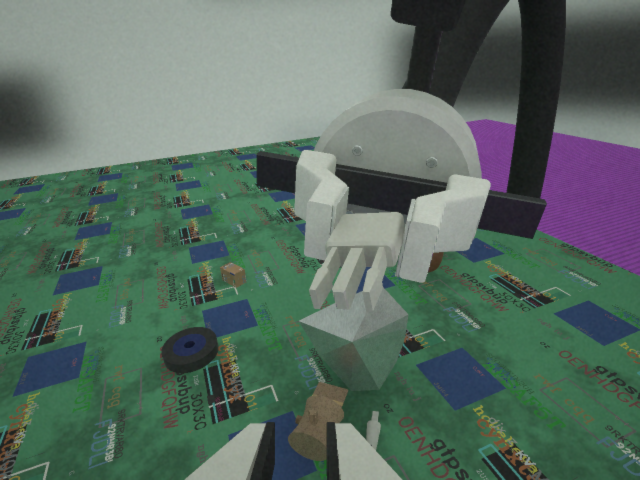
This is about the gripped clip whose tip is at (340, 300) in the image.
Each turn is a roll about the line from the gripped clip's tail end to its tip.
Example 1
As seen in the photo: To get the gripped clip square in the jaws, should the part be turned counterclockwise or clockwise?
Clockwise
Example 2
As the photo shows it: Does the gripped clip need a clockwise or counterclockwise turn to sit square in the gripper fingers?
Clockwise
